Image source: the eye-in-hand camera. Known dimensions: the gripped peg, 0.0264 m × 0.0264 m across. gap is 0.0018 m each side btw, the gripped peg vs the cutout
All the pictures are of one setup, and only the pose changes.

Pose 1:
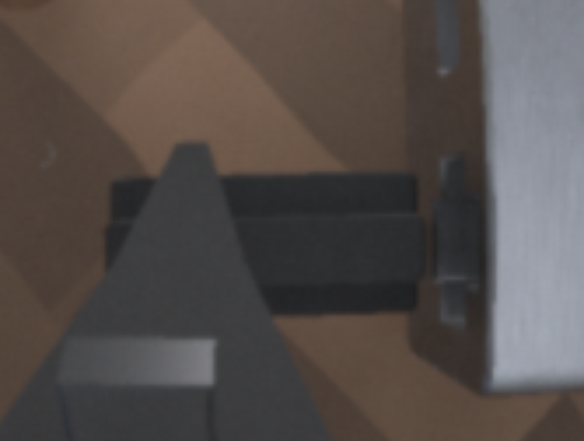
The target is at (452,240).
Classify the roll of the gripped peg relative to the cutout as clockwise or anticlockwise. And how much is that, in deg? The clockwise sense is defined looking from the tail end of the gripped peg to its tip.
Clockwise, 7 degrees
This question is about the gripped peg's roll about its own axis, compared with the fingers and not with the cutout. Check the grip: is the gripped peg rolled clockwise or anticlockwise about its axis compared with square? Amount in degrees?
Anticlockwise, 27 degrees

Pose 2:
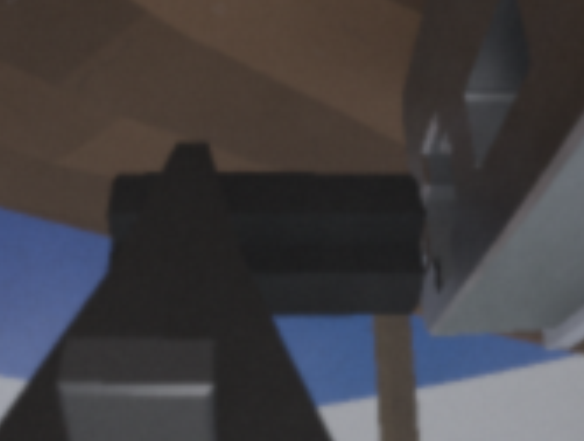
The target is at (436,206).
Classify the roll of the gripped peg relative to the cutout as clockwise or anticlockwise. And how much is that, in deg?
Anticlockwise, 26 degrees
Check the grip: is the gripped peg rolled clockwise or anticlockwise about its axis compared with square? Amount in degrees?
Clockwise, 10 degrees

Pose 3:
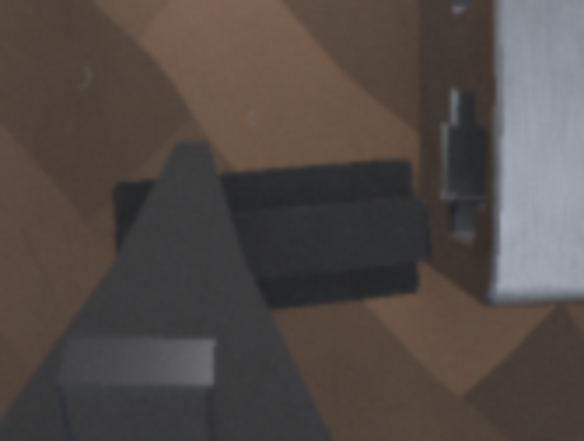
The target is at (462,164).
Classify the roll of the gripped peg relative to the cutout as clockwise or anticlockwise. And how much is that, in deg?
Anticlockwise, 2 degrees
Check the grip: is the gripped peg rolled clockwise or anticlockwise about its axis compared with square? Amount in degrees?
Anticlockwise, 29 degrees

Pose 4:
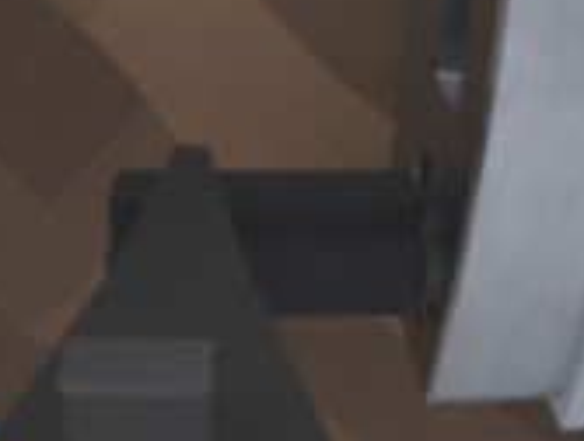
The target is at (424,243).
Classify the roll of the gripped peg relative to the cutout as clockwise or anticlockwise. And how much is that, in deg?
0 degrees
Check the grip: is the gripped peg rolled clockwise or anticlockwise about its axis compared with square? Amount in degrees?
0 degrees

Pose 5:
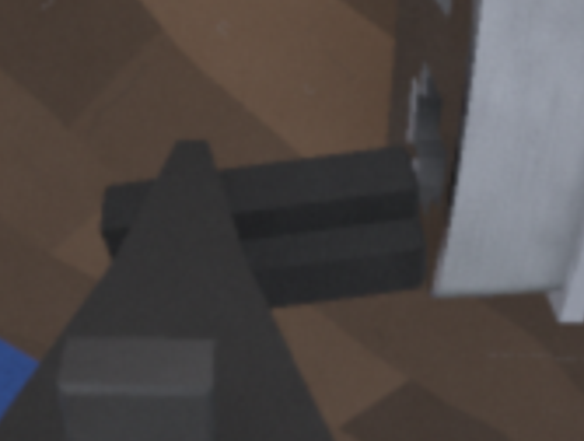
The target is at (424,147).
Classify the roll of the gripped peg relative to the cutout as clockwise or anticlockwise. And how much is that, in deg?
Clockwise, 10 degrees
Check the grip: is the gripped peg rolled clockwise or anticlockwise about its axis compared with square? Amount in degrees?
Clockwise, 14 degrees

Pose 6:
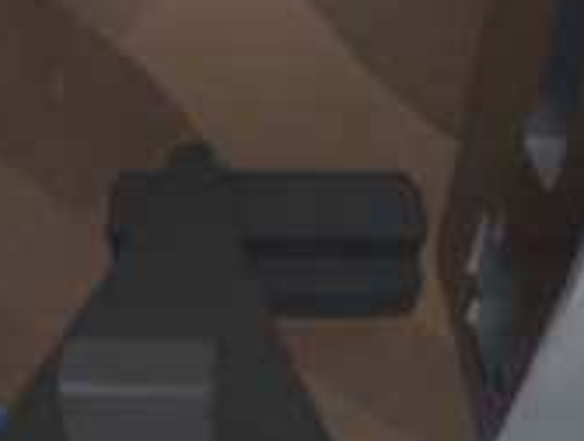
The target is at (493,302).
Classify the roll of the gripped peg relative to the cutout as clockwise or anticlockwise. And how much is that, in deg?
Clockwise, 19 degrees
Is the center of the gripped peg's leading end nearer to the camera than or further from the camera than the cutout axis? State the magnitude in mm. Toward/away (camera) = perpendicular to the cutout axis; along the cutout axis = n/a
Further, 10.0 mm
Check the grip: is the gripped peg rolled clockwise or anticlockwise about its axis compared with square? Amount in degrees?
Clockwise, 28 degrees

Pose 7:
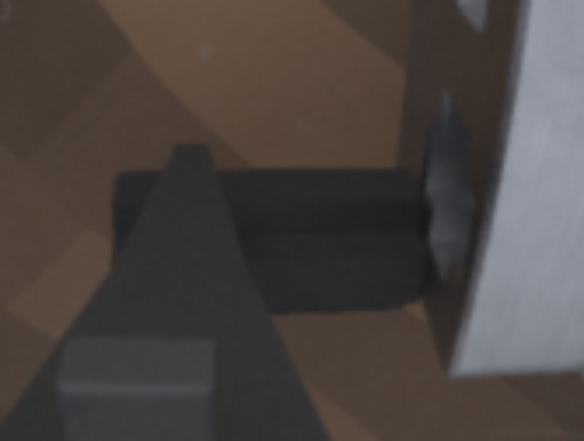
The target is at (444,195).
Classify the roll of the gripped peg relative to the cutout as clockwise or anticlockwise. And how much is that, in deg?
0 degrees
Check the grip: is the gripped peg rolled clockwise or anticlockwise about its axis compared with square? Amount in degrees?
0 degrees
